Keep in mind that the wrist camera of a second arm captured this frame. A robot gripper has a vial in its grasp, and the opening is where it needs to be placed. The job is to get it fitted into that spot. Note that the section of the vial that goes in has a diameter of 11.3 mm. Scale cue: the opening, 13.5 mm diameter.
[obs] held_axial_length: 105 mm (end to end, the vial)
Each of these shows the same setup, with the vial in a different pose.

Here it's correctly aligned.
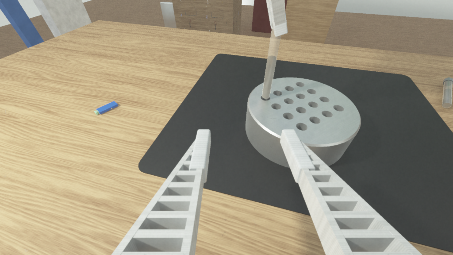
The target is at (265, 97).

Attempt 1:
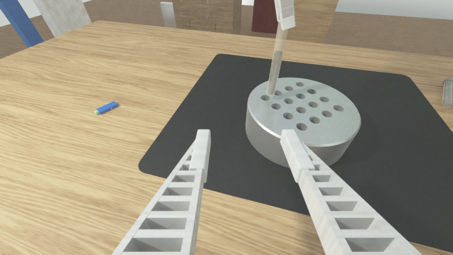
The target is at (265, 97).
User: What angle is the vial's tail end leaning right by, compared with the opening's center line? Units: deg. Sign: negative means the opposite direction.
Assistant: 0

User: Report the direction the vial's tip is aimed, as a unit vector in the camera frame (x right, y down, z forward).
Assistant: [0.00, 0.72, 0.70]

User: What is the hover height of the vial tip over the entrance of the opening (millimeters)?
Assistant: 10 mm

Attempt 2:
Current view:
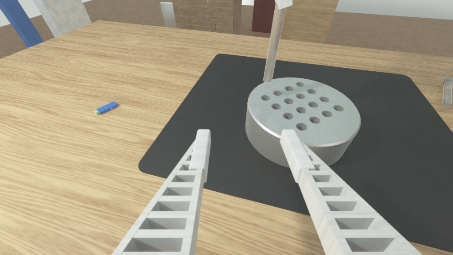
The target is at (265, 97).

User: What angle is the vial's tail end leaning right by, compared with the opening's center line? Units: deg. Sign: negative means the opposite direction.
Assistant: 1

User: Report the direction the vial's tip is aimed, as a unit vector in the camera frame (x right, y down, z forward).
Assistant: [-0.01, 0.71, 0.70]

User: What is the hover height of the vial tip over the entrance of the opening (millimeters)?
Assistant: 27 mm

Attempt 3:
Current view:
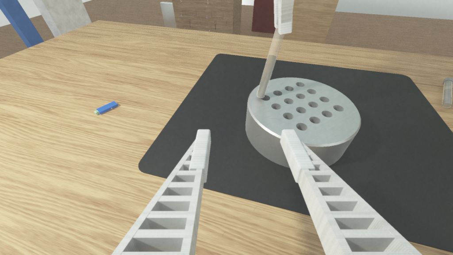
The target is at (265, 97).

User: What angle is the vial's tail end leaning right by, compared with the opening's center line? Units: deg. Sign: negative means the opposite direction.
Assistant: 8

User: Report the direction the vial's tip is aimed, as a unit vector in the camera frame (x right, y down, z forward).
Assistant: [-0.14, 0.74, 0.66]

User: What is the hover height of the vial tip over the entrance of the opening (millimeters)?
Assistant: 2 mm

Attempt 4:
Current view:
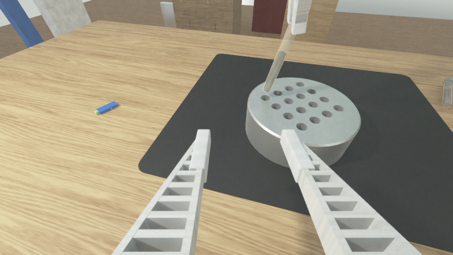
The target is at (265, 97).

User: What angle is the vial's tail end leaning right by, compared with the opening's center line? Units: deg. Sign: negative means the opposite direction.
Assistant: 11

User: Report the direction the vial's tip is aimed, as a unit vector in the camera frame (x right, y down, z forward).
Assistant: [-0.16, 0.60, 0.78]

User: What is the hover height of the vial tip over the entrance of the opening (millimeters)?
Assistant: 11 mm

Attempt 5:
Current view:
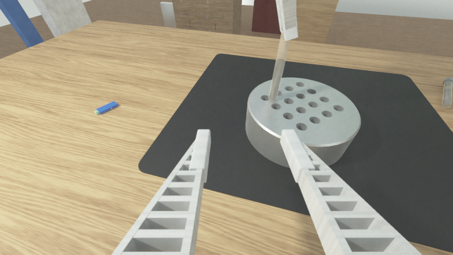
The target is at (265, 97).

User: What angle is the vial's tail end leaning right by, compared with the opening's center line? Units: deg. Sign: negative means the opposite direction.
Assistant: 1

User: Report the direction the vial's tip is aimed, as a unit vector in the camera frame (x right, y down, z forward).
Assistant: [0.00, 0.69, 0.73]

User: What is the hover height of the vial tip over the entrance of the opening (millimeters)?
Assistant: 0 mm

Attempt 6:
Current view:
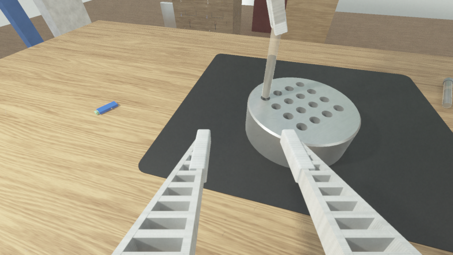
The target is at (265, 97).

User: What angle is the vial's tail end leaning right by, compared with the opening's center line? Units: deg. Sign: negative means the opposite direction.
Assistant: 0

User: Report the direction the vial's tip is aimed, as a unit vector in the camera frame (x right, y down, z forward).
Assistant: [0.00, 0.71, 0.70]

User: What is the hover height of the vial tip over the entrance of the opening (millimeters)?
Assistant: 3 mm

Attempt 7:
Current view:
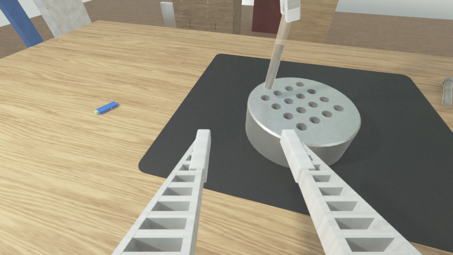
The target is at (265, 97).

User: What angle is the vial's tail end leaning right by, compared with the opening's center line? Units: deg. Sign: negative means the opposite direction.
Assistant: 5

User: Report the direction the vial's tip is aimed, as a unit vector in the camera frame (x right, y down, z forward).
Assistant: [-0.07, 0.68, 0.73]

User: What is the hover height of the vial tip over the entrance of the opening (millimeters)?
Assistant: 18 mm
